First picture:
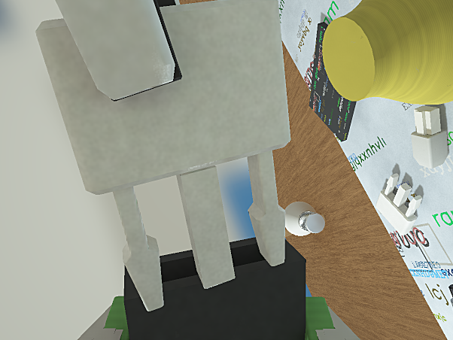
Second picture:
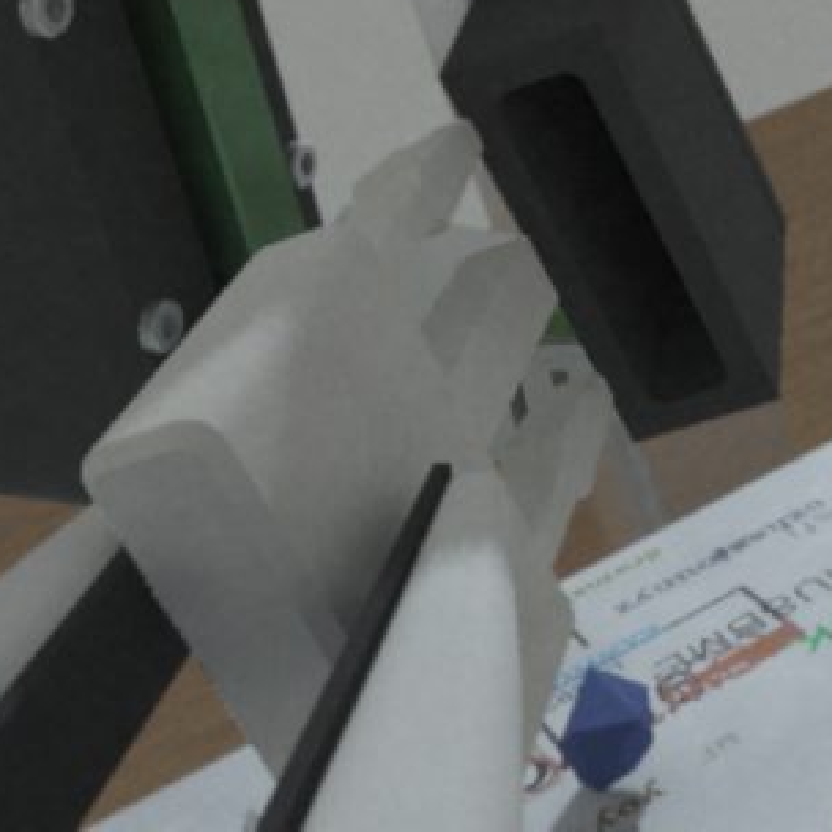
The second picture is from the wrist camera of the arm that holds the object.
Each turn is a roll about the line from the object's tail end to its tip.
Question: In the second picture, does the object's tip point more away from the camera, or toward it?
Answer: Away
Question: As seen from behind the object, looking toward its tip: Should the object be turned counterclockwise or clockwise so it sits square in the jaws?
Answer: Clockwise
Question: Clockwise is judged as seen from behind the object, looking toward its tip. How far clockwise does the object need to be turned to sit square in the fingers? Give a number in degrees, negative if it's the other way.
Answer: 23
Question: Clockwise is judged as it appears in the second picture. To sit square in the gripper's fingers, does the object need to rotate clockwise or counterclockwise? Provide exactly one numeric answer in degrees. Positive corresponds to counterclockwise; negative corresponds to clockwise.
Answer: -23
